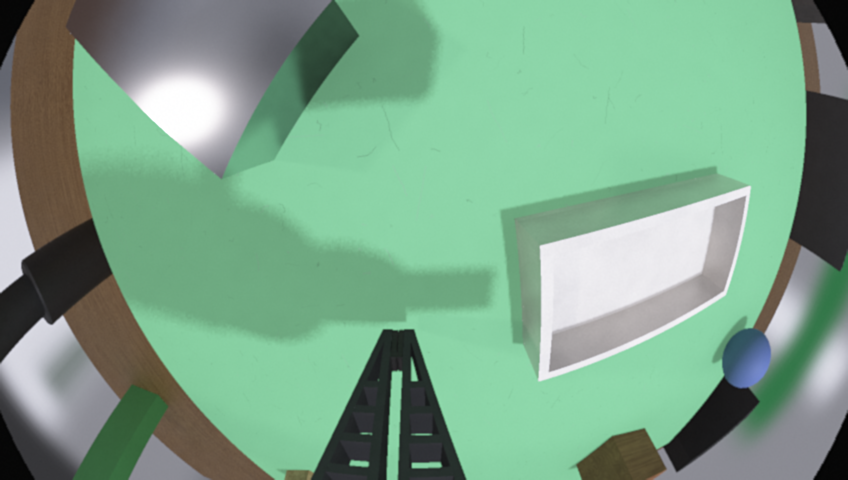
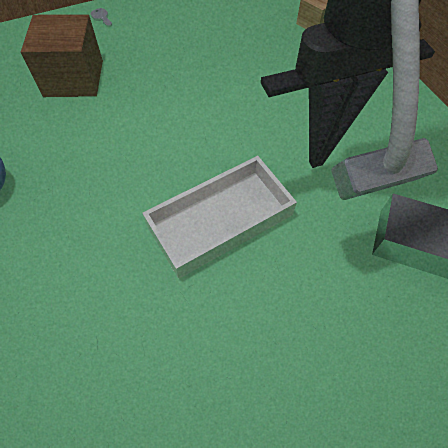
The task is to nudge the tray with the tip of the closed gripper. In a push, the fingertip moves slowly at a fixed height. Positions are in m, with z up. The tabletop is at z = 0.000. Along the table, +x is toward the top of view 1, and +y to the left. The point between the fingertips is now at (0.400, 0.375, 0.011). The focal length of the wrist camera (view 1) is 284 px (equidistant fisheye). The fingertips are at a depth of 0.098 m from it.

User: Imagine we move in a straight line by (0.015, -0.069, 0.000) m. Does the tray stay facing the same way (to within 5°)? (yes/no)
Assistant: yes

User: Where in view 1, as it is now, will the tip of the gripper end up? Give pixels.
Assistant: (583, 293)

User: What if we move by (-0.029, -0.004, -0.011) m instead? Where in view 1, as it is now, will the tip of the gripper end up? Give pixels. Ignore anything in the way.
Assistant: (411, 365)
